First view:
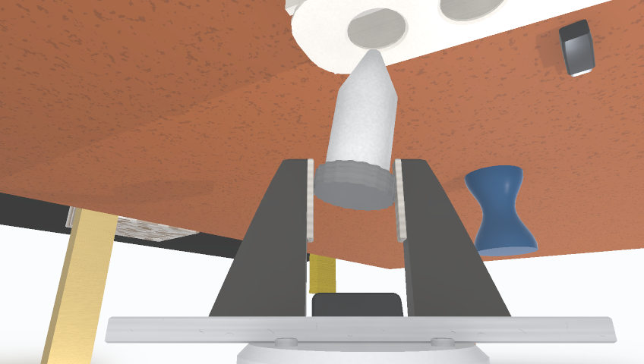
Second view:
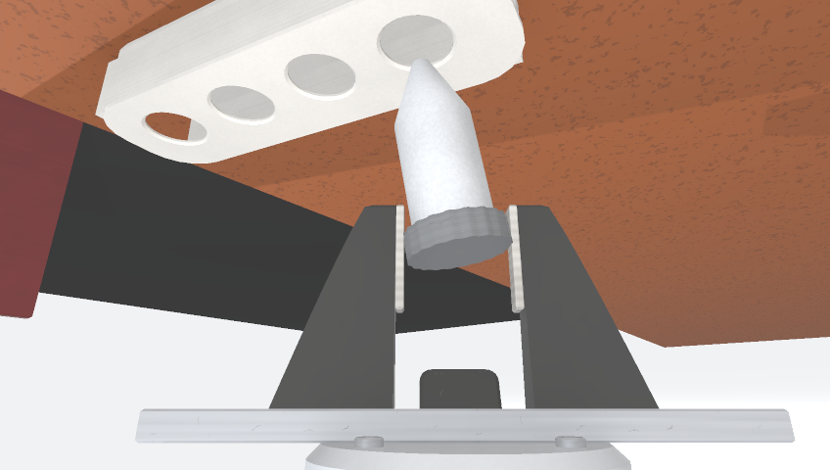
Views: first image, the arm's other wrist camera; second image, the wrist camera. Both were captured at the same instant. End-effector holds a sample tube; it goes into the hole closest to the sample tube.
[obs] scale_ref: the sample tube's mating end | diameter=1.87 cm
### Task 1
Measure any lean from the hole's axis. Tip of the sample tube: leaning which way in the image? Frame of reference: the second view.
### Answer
Left
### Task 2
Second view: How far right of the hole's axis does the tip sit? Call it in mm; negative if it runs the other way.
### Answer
1
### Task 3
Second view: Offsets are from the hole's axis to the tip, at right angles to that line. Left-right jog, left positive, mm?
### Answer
1 mm
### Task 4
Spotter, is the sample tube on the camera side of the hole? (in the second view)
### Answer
Yes
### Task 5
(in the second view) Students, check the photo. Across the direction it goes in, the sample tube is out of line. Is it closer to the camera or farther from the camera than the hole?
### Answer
Closer
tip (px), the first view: (373, 54)
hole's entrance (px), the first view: (376, 32)
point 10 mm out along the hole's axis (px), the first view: (377, 57)
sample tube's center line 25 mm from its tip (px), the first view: (364, 119)
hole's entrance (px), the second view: (416, 45)
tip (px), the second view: (420, 64)
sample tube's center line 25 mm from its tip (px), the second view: (438, 152)
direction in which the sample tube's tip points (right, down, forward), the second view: [-0.17, -0.93, 0.32]
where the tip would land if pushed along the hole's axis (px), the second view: (420, 40)
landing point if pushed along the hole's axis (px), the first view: (372, 35)
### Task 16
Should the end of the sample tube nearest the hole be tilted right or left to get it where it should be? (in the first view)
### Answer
left
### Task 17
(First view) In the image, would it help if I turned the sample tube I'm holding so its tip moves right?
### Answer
No
